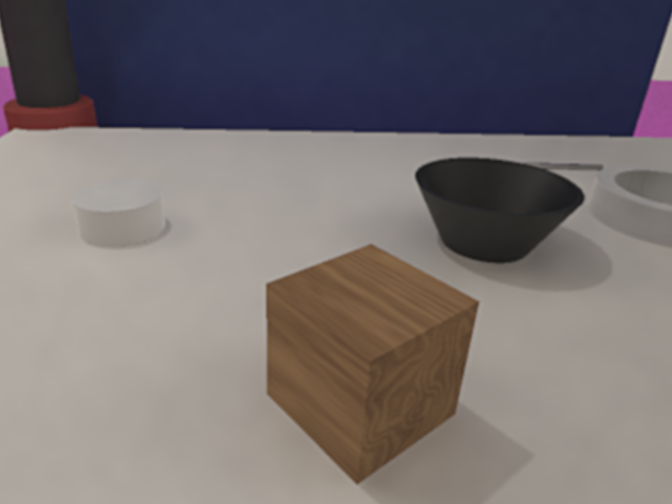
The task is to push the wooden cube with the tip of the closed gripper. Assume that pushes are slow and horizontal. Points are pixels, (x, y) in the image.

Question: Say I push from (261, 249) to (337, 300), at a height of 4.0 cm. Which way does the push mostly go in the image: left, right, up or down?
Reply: right

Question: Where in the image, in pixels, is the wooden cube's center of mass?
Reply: (364, 351)

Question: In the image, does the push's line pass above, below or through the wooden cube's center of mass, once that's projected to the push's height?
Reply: Through it

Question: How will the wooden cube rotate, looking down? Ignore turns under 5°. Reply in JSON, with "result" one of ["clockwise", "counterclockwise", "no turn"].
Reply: {"result": "no turn"}
